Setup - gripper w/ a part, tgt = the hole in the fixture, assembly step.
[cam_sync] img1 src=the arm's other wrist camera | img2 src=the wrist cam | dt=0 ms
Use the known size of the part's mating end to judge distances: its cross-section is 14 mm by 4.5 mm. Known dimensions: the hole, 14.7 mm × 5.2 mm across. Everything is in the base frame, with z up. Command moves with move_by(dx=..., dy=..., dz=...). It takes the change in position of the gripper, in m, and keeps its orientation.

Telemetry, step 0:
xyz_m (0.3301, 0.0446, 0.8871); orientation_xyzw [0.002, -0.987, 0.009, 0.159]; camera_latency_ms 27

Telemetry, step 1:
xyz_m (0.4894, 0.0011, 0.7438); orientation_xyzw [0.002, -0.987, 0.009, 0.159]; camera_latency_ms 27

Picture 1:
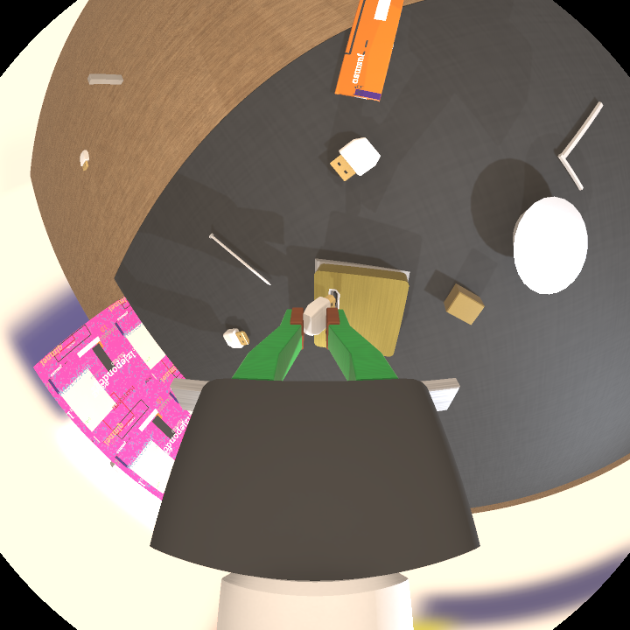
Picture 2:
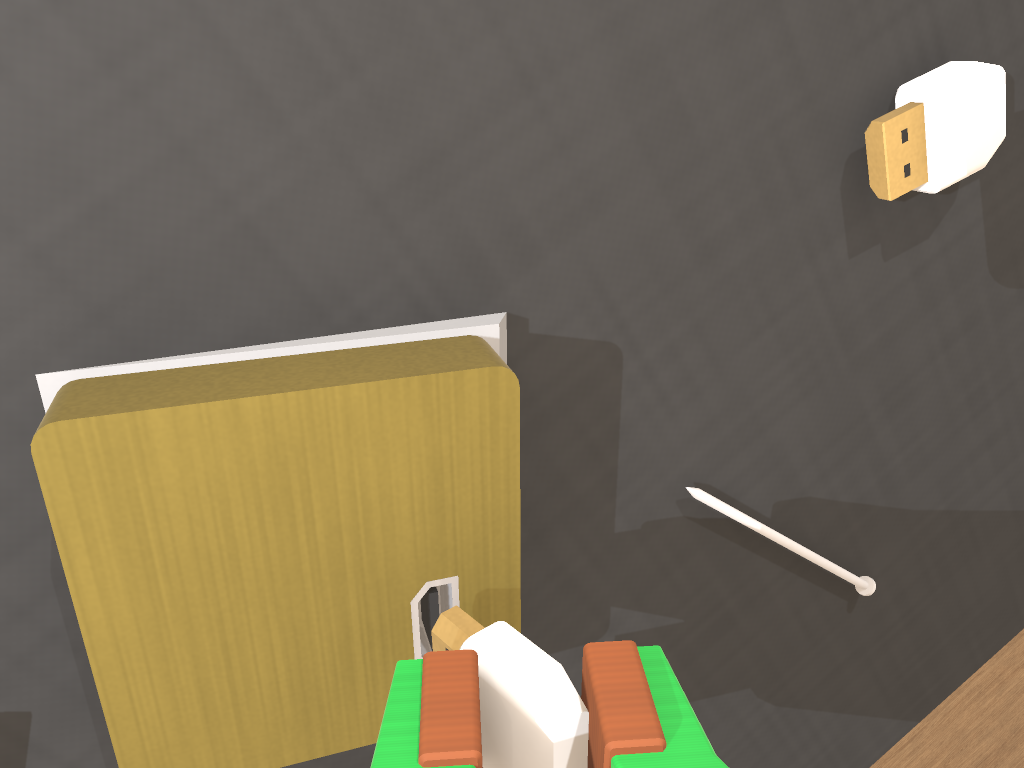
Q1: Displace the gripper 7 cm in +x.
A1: move_by(dx=0.0700, dy=0.0000, dz=0.0000)
